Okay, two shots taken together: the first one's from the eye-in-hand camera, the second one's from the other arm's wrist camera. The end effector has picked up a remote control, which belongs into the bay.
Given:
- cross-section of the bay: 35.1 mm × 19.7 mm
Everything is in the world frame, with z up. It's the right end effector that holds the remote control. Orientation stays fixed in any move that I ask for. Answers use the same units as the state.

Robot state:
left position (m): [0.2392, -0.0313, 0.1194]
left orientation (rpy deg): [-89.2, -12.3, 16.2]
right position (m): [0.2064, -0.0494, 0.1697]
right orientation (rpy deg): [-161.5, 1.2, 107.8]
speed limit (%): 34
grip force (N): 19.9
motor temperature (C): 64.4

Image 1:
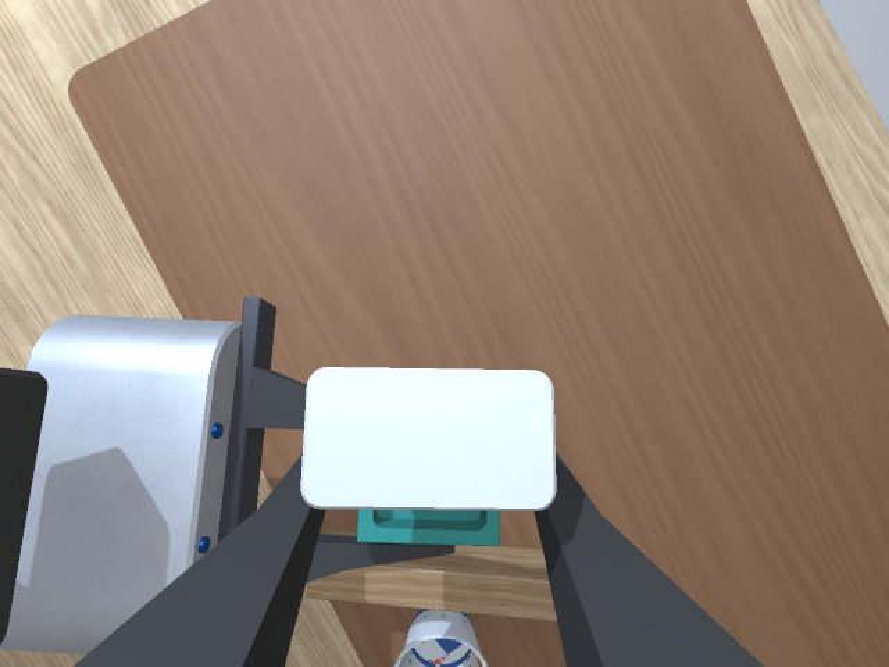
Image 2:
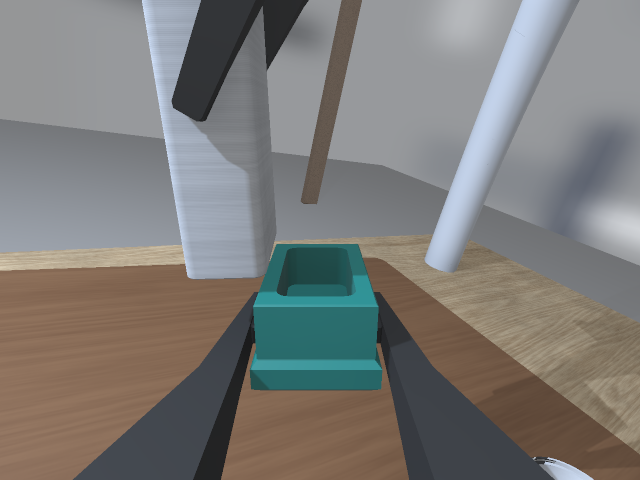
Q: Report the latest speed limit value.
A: 34%
